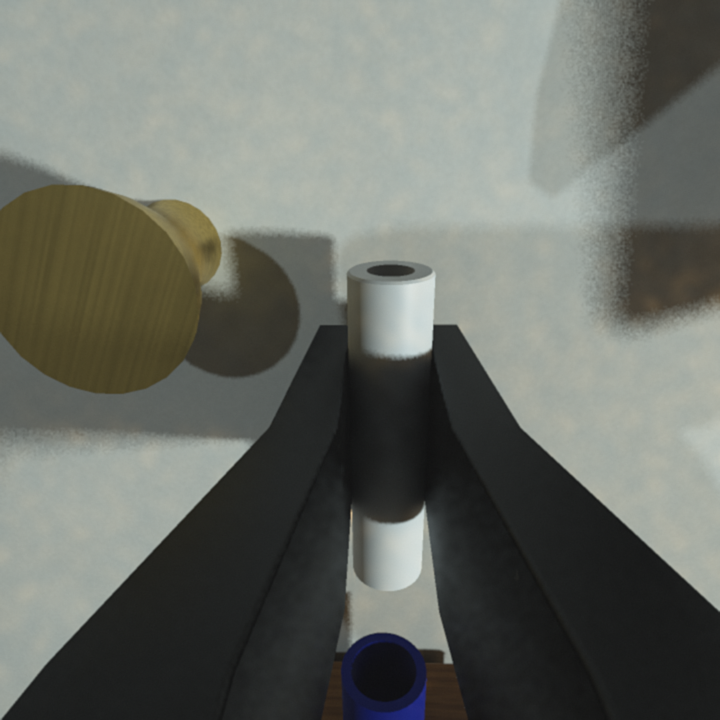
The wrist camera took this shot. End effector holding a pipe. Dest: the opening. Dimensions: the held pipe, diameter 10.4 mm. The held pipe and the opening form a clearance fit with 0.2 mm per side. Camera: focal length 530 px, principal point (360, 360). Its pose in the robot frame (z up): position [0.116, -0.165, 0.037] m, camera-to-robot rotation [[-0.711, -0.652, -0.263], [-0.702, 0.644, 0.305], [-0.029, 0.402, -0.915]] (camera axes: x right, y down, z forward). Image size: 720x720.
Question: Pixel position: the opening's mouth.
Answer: (383, 669)

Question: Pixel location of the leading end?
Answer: (387, 563)

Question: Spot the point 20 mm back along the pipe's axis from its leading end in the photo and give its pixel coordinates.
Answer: (388, 453)

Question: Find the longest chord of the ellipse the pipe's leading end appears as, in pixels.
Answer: 68

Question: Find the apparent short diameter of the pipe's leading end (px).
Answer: 51

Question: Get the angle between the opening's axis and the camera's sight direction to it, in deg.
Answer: 36

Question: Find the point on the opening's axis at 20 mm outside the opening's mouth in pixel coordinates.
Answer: (384, 579)

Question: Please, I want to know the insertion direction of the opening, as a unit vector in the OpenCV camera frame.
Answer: [0.01, 0.92, 0.40]

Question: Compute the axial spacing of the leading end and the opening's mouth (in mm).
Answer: 22

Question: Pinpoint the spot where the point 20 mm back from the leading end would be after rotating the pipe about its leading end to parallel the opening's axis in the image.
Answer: (388, 452)

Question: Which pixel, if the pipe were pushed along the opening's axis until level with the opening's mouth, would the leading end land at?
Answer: (386, 661)

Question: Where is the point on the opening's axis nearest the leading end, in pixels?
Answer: (384, 571)

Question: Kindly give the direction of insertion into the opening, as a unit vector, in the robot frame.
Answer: [-0.71, 0.70, 0.00]

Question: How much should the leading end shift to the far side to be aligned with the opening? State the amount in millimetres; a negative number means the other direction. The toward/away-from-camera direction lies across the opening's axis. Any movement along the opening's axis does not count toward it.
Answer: -2

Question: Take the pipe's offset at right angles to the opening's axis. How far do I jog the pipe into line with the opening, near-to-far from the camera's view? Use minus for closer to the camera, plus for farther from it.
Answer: -2 mm

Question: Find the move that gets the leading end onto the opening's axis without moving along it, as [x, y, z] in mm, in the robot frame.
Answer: [0.3, 0.3, 1.5]

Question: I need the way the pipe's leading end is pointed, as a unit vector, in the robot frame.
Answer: [-0.71, 0.70, 0.00]

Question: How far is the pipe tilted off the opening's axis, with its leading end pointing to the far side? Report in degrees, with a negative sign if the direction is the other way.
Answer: 0
